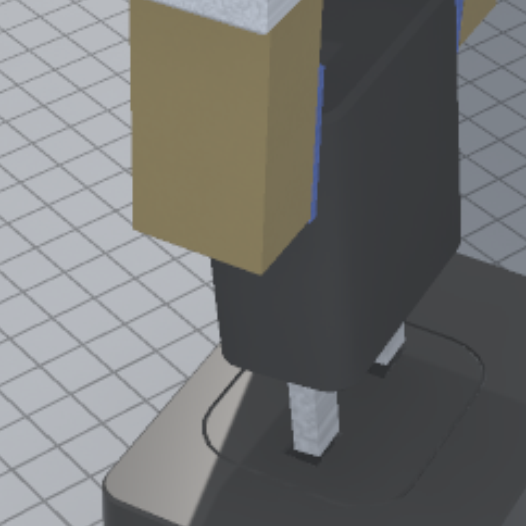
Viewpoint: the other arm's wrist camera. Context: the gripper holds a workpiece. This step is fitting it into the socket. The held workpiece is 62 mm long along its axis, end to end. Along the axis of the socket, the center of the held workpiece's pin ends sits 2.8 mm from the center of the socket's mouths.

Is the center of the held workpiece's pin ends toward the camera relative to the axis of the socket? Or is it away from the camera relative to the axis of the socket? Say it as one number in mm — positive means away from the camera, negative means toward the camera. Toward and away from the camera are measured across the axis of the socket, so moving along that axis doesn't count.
-2
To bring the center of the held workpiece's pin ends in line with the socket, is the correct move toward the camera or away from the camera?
away
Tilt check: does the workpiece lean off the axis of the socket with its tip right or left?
right
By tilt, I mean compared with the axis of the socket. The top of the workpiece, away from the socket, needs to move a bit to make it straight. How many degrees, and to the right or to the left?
6° to the right
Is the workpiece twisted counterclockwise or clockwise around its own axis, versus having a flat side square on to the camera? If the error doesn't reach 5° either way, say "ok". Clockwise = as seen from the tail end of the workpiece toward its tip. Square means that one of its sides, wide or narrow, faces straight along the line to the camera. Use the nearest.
clockwise
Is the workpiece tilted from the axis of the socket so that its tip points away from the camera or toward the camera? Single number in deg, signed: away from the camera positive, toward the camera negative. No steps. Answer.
-1
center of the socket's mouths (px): [345, 398]
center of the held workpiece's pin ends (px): [351, 396]
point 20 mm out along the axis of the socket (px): [353, 294]
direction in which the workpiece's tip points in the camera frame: [0.11, 0.74, 0.66]
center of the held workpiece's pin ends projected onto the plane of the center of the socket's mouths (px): [350, 410]
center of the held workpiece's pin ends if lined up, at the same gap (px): [346, 384]
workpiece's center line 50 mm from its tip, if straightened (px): [373, 112]
